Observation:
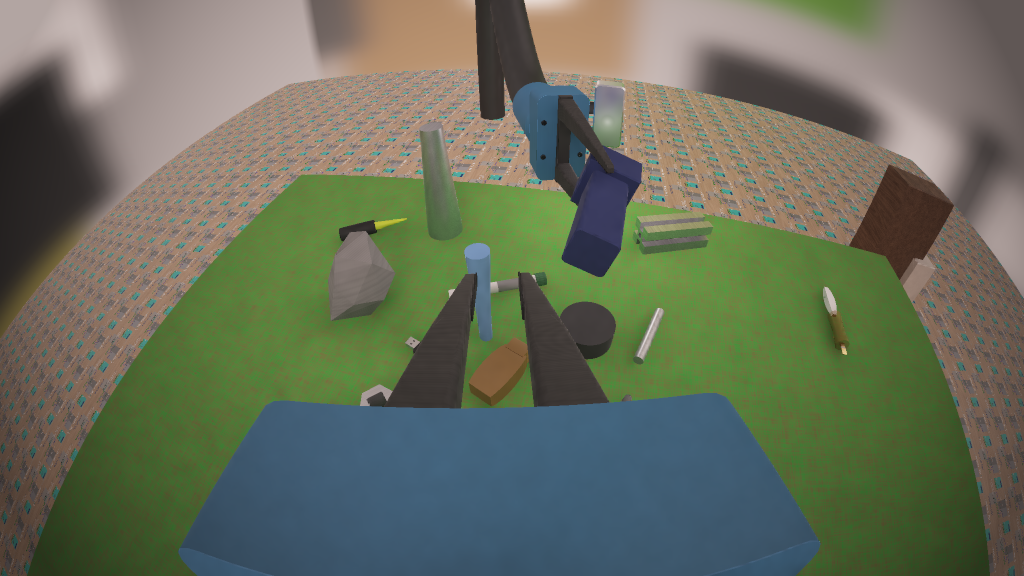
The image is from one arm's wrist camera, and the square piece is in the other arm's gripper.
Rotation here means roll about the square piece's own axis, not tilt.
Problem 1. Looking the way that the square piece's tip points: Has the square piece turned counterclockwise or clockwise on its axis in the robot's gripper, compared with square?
counterclockwise
